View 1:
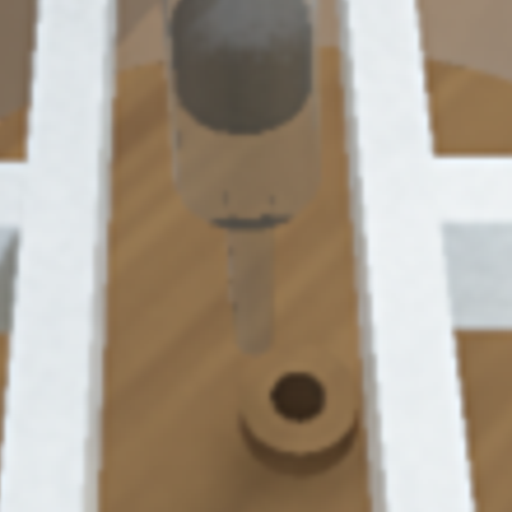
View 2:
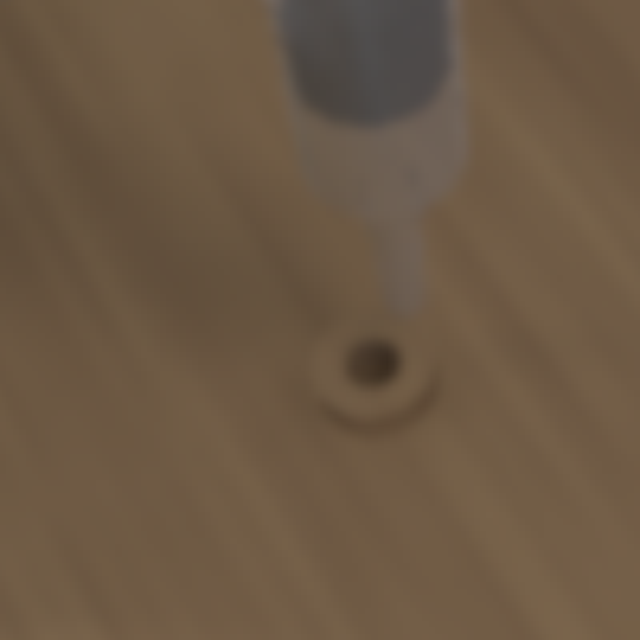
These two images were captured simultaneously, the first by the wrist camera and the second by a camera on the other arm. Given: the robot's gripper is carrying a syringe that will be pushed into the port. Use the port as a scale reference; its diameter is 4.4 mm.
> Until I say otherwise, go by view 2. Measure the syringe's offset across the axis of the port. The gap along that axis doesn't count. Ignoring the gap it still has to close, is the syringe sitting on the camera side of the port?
No
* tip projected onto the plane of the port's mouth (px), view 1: (255, 372)
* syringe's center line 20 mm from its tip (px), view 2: (382, 142)
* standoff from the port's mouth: 4.6 mm
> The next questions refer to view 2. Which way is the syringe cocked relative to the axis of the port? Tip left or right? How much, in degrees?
left, 2 deg
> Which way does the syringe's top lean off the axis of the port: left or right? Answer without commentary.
right
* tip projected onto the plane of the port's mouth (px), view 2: (412, 330)
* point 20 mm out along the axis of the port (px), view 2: (332, 218)
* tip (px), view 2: (405, 299)
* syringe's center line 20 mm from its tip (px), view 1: (246, 162)
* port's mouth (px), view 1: (298, 396)
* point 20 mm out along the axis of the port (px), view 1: (297, 235)
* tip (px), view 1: (254, 337)
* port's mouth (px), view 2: (372, 363)
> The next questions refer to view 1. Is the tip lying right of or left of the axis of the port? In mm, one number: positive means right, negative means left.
-3.4
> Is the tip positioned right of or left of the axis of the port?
left
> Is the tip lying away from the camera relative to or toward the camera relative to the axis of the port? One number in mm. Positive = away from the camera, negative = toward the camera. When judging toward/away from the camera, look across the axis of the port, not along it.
2.1
